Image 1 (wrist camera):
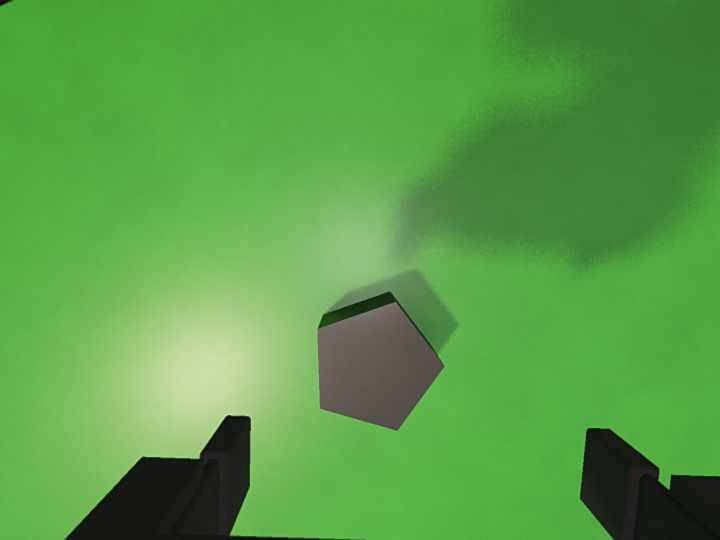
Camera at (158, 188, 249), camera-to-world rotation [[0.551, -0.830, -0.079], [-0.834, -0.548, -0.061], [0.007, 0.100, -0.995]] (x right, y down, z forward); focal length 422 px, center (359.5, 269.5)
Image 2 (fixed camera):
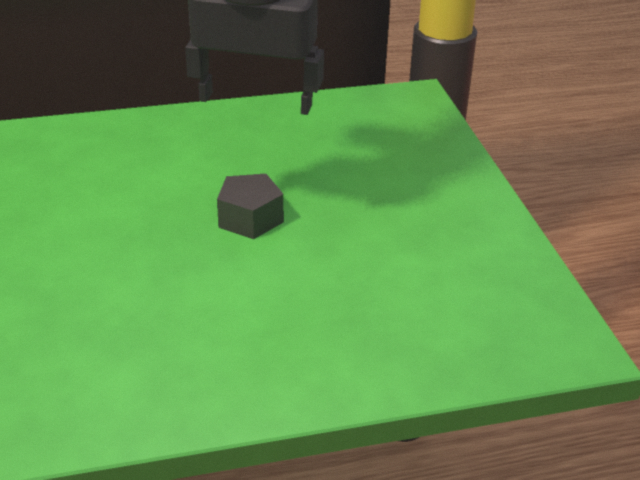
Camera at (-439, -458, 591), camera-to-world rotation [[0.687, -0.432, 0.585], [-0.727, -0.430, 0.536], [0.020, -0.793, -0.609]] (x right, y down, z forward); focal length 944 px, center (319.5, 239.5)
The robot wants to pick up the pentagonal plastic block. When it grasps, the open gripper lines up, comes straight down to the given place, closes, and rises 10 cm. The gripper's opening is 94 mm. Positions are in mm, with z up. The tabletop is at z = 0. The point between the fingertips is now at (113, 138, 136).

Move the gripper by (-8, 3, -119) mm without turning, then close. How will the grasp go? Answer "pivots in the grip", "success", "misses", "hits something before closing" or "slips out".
success

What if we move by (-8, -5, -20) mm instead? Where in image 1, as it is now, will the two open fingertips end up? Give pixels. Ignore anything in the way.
(265, 447) and (547, 456)

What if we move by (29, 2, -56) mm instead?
(319, 319) and (548, 328)

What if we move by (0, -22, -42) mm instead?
(326, 423) and (569, 432)

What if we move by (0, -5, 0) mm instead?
(264, 461) and (595, 472)
